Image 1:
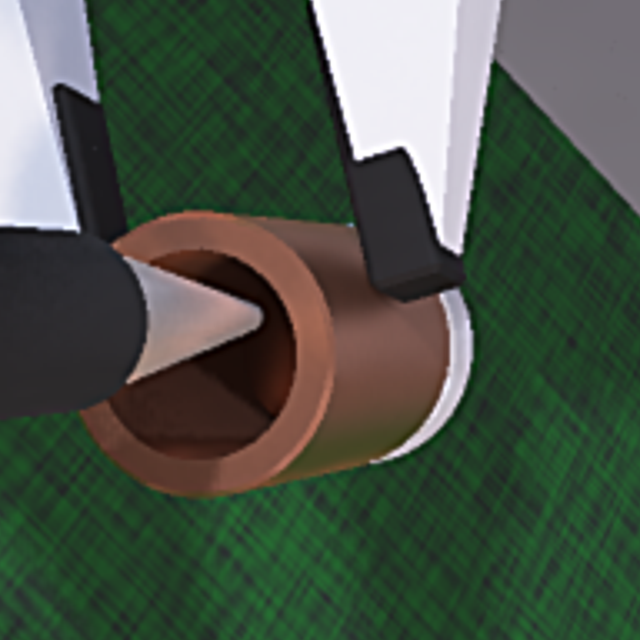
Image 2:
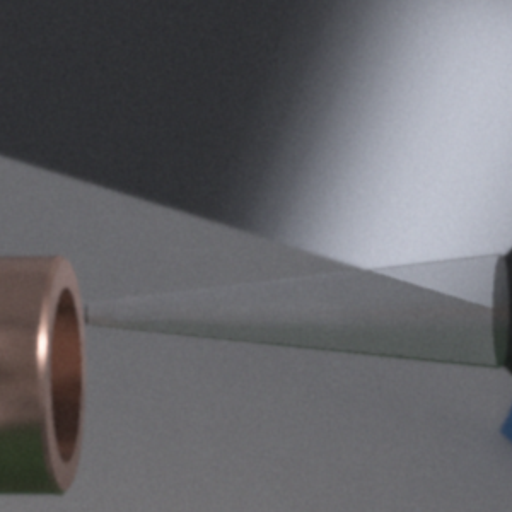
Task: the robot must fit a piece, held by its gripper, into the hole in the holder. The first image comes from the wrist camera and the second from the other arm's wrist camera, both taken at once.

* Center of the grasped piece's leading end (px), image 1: (249, 317)
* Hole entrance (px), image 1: (195, 355)
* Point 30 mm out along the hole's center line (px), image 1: (20, 365)
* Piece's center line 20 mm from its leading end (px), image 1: (143, 319)
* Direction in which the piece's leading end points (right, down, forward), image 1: [0.32, 0.00, 0.95]
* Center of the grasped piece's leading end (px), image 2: (86, 314)
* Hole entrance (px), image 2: (67, 375)
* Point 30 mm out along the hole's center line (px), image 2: (451, 375)
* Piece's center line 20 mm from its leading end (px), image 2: (342, 312)
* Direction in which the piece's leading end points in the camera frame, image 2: [-0.99, 0.00, 0.15]
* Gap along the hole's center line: 2 mm
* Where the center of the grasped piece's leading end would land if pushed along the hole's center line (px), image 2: (64, 314)
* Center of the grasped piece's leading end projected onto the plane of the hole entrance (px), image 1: (257, 316)
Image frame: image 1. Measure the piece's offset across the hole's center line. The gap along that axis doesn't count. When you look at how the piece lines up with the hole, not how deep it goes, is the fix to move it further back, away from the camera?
Yes
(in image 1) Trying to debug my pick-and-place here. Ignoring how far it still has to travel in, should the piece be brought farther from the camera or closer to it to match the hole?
Farther
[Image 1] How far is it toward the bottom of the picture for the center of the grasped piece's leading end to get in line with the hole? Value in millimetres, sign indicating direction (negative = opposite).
+2
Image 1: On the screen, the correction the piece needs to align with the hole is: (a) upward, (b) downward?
(b) downward
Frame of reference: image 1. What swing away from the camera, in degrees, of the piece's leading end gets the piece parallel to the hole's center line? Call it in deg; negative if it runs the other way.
0
